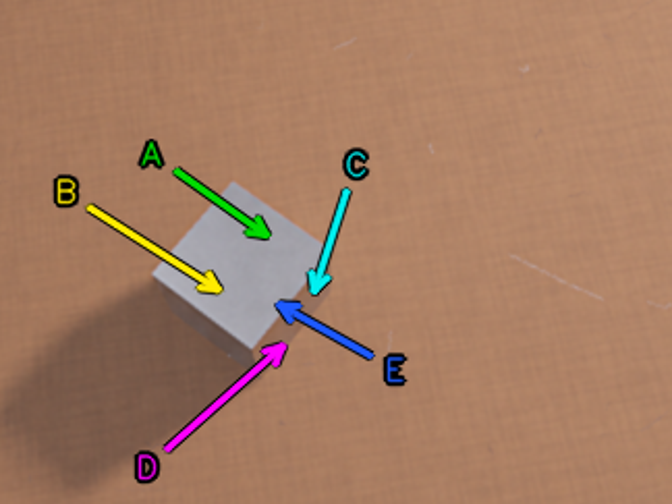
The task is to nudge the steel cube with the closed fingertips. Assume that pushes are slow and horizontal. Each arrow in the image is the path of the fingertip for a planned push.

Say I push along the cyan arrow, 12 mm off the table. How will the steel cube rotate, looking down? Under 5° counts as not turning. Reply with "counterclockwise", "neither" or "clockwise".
clockwise

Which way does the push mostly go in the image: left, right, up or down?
down
